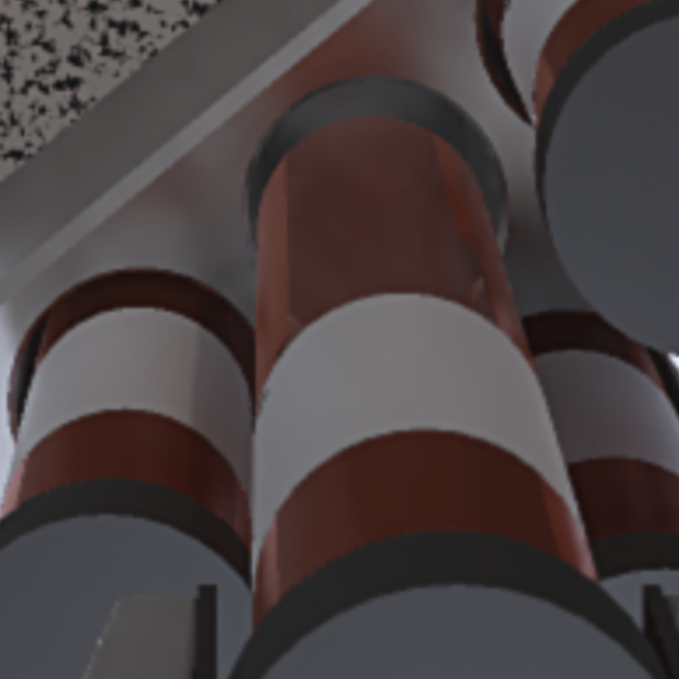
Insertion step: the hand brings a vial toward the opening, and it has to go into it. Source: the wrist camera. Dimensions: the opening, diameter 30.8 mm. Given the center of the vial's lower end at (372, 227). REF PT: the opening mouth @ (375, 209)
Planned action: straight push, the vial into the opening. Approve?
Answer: Yes. It's lined up and straight, so guide it straight in.
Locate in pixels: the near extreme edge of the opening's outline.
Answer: (355, 84)
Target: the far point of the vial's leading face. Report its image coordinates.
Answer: (388, 329)
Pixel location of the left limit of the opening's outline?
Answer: (250, 229)
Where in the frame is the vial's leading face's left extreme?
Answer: (270, 243)
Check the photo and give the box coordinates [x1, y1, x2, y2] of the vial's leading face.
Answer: [269, 124, 476, 331]
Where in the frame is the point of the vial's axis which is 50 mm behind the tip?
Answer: (403, 447)
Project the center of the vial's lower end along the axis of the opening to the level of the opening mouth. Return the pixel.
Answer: (368, 203)
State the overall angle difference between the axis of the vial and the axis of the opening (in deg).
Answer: 0 degrees
